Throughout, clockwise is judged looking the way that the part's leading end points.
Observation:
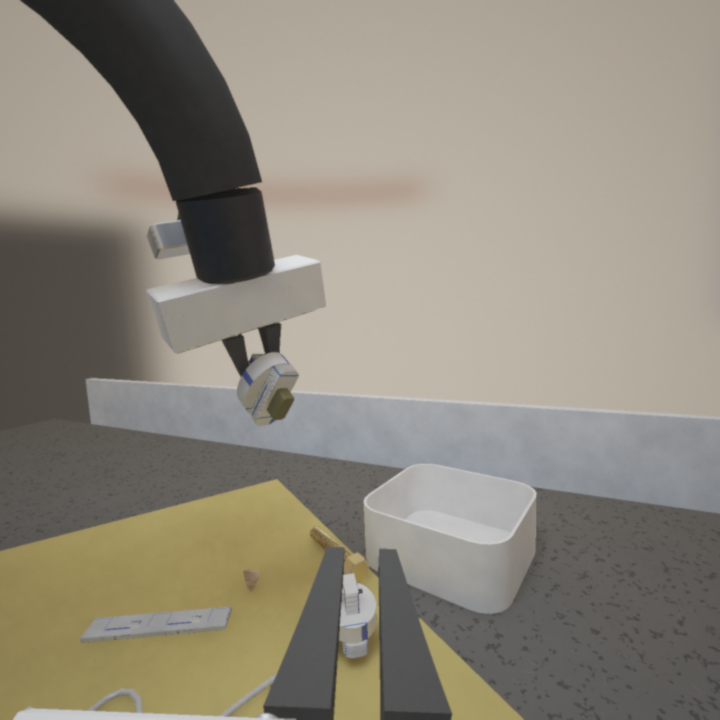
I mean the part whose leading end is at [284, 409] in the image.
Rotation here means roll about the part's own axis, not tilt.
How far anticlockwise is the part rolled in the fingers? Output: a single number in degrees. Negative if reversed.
+26.1
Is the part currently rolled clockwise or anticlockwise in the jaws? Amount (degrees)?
Anticlockwise, 26.1°
